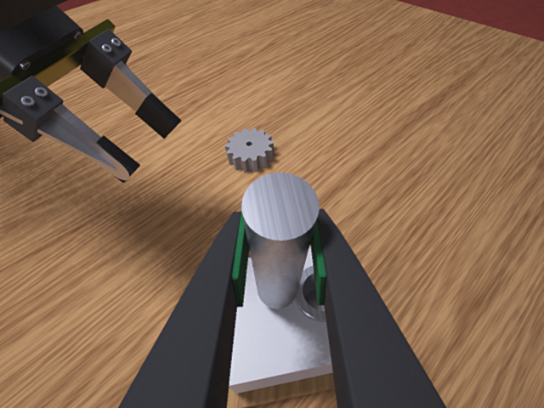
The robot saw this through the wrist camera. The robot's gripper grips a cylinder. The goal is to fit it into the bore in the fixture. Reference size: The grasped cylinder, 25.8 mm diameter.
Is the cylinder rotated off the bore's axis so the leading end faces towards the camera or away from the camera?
Away
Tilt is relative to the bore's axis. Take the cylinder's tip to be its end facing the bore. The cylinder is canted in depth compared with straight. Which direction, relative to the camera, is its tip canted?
Away from the camera
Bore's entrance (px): (322, 290)
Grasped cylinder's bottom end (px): (277, 287)
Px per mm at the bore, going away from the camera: 1.5
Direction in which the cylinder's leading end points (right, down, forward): [0.00, 0.51, 0.86]
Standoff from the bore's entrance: 6.3 mm
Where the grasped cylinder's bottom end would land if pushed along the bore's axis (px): (277, 291)
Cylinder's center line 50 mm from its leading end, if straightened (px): (273, 249)
